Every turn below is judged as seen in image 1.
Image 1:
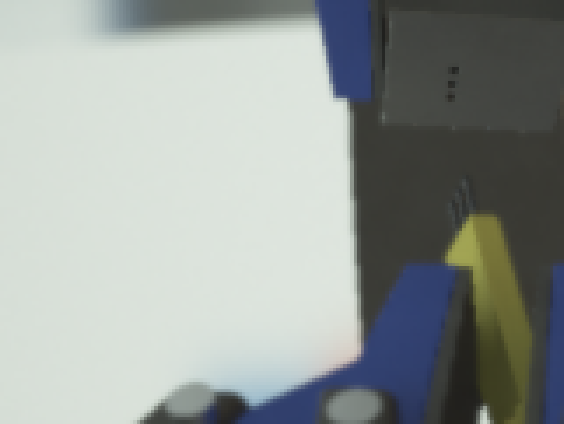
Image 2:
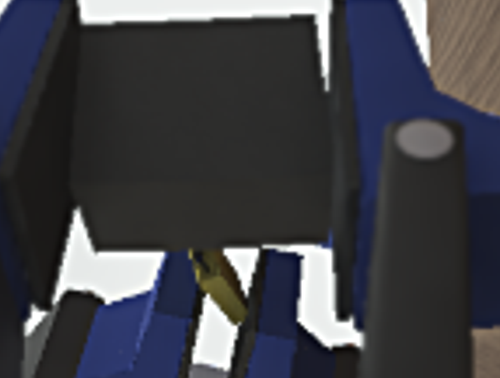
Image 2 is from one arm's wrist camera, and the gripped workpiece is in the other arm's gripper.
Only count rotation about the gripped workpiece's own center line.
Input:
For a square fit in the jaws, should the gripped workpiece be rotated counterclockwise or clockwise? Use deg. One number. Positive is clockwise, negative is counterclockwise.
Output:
-28
